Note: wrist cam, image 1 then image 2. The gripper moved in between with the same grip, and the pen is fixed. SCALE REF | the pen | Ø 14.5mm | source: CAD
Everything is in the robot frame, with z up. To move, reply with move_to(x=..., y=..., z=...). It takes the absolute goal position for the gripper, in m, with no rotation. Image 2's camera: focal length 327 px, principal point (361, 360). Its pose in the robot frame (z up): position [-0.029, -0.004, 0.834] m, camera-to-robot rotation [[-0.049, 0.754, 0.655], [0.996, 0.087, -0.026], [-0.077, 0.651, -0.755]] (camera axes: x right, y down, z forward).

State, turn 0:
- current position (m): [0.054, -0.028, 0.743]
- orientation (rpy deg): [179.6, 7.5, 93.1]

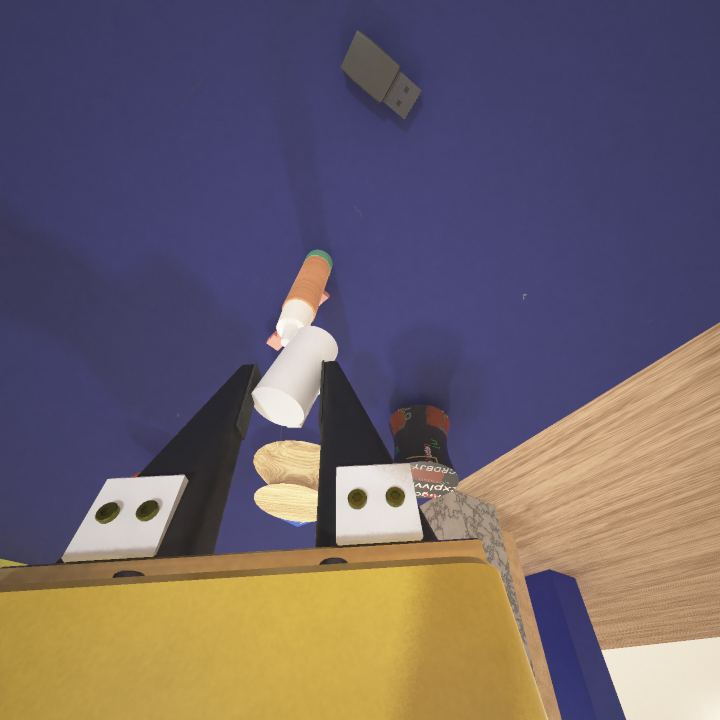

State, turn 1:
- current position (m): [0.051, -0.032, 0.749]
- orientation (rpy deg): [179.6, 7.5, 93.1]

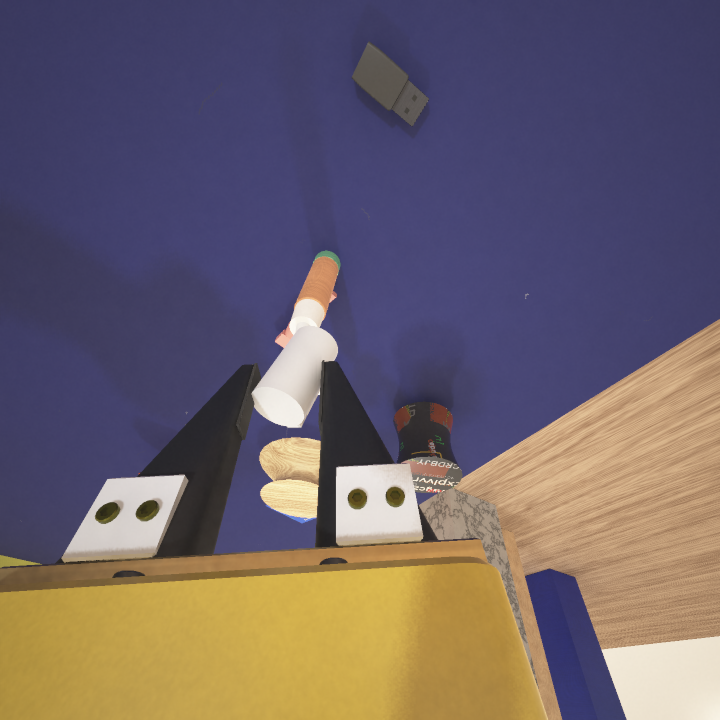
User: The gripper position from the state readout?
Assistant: [0.051, -0.032, 0.749]

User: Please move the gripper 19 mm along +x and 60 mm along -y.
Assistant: move_to(x=0.070, y=-0.092, z=0.749)
